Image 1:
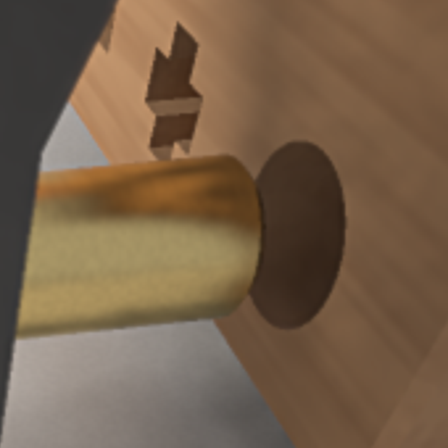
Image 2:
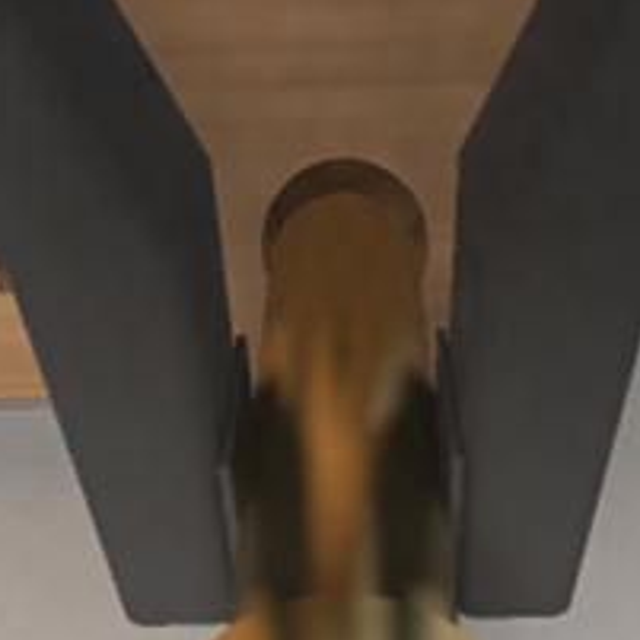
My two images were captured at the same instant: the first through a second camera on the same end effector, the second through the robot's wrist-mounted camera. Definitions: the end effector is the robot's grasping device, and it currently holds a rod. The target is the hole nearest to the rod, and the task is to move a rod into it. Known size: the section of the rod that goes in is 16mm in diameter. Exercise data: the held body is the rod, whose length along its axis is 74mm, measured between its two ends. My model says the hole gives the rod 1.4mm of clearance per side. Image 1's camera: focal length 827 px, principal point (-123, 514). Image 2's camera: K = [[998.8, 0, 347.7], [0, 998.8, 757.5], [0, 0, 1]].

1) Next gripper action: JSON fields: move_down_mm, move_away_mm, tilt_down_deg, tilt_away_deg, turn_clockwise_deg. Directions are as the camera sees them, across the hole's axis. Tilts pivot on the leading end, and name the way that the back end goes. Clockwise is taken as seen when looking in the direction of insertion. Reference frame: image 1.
{"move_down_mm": 0.7, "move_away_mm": 0.5, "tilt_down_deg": 0, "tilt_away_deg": 0, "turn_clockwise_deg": 0}

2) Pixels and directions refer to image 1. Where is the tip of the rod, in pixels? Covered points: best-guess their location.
(229, 237)

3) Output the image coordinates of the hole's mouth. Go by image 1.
(288, 238)

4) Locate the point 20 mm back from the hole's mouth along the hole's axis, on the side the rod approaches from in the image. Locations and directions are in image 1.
(101, 257)

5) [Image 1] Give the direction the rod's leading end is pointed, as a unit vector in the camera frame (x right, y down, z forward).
[0.99, -0.12, 0.06]

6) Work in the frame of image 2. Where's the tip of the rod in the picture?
(344, 269)

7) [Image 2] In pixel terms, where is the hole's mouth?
(344, 250)

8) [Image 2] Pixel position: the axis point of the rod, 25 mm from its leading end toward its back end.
(344, 392)

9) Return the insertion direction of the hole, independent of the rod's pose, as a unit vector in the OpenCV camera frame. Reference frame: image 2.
[0.00, -0.76, 0.65]

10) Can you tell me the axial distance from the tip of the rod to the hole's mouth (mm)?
7

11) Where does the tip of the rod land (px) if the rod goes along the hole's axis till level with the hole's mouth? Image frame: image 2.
(344, 242)

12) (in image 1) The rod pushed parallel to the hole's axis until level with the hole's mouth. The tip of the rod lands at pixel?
(291, 231)

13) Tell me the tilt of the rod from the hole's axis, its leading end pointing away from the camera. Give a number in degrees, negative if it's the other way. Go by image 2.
0
